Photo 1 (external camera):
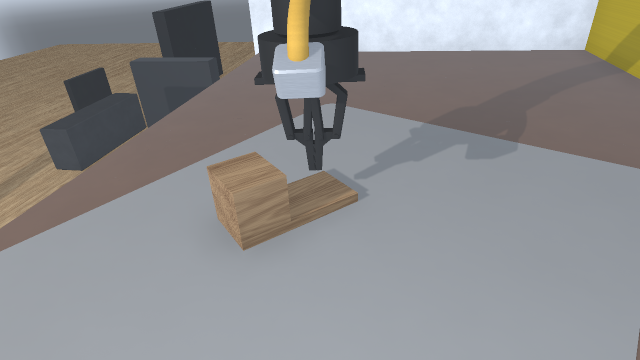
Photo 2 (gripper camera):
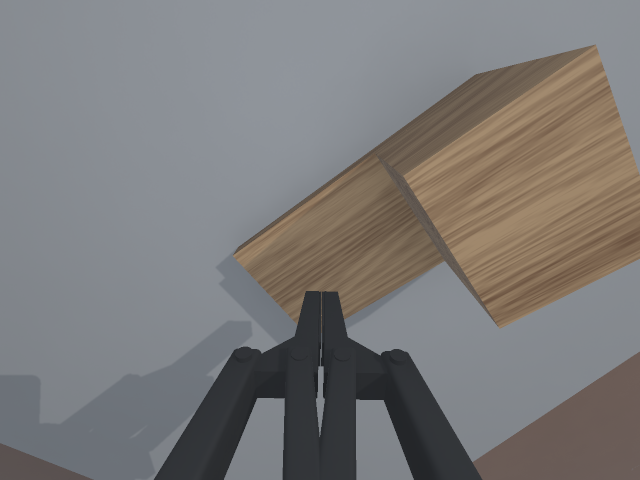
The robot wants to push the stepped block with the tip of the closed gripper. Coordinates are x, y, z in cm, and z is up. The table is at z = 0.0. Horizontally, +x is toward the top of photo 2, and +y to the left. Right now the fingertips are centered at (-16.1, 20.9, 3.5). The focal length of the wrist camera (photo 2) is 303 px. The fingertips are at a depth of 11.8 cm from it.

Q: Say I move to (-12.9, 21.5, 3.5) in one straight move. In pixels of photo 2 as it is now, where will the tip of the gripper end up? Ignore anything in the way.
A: (305, 224)

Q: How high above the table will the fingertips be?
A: 3.5 cm

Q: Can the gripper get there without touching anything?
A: Yes.

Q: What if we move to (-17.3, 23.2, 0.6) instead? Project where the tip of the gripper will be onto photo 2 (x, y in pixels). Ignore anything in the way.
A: (275, 287)

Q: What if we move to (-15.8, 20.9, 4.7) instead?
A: (321, 313)

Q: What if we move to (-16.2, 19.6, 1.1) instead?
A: (350, 273)
